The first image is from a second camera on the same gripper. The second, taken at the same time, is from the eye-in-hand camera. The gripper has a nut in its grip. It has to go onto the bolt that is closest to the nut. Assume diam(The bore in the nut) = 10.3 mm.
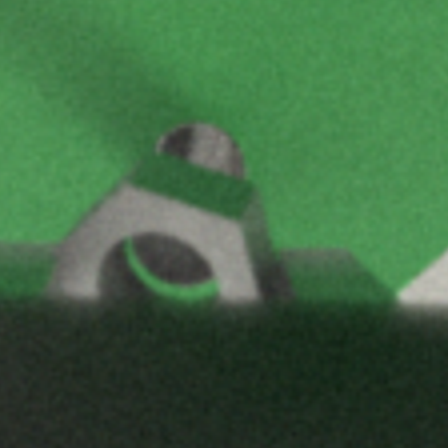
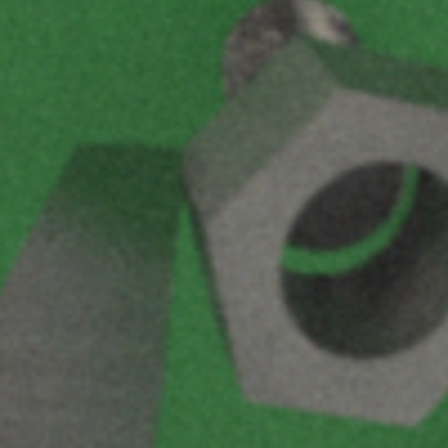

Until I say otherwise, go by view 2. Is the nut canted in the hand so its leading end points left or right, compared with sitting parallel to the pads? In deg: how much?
13 degrees left
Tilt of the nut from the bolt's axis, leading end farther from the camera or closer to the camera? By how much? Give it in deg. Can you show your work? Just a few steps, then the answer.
Leading end at (329, 185)
10 mm back along its center line: (388, 276)
If it were straight, that would be at (358, 278)
The difference has a component of 8.5 px farther from the camera
At about 19.49 px/mm, that's 8.5 / 19.49 = 0.4 mm
Its rear end leans asin(0.4 / 10) = 2° that way, so its leading end points closer to the camera
Final answer: 2 degrees closer
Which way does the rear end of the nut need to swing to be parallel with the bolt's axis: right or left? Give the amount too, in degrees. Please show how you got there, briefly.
Leading end at (329, 185)
10 mm back along its center line: (388, 276)
If it were straight, that would be at (358, 278)
The difference has a component of 30.0 px right
At about 20.62 px/mm, that's 30.0 / 20.62 = 1.5 mm
Its rear end leans asin(1.5 / 10) = 9° that way, so its leading end points left
Final answer: 9 degrees left
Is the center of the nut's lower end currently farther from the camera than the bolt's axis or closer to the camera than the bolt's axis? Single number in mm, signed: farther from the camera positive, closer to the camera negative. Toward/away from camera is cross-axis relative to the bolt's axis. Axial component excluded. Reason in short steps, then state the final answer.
View 2: leading end at (329, 185), bolt at (325, 174)
View 1: leading end at (182, 246), bolt at (183, 239)
Let g be the gap along the axis, d the offset away from view 2's camera, and s the offset to the right in view 2
s ≈ 0.0 mm
In view 2 it looks 0.6 mm out along the axis: 0.44 g + 0.9 d = 0.6
In view 1 it looks 0.6 mm out along the axis: 0.42 g - 0.79 d + 0.45 s = 0.6
Solving: g = 1.4 mm, d = 0.0 mm
Final answer: 0.0
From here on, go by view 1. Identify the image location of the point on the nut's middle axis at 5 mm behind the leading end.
(168, 271)
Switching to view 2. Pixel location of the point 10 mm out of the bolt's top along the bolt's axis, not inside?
(353, 264)
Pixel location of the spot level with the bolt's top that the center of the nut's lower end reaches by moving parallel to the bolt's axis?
(325, 173)
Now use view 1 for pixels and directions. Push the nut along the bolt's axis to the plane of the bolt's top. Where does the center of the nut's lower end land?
(183, 240)
